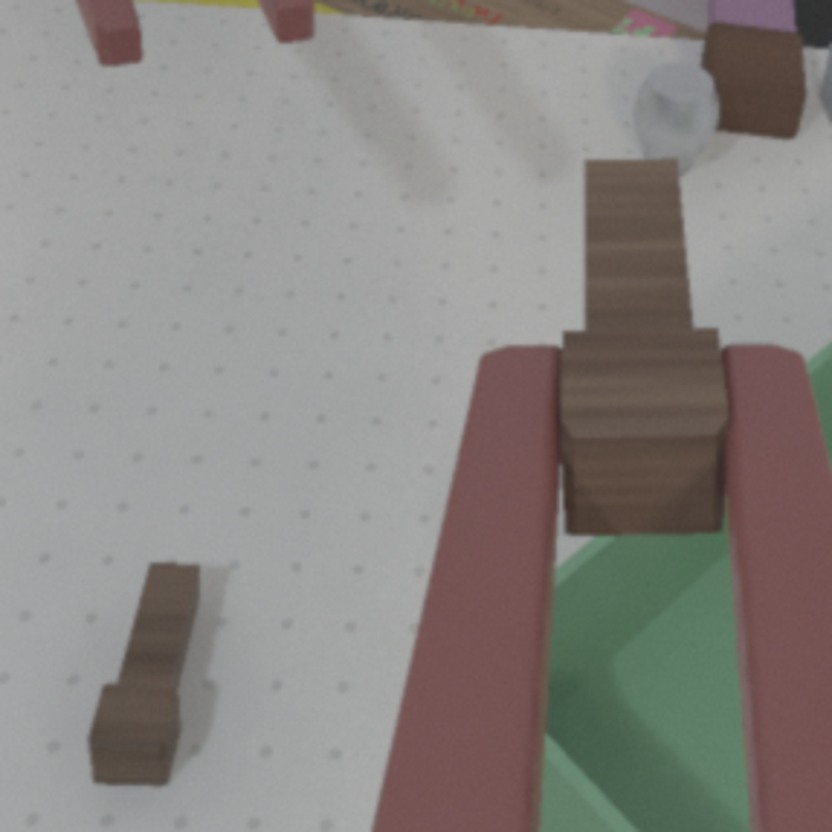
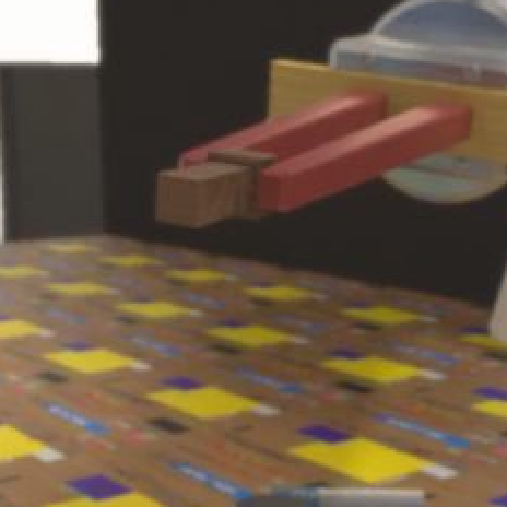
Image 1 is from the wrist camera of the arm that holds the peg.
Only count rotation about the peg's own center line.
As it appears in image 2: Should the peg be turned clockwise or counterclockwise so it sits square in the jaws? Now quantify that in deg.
1° clockwise
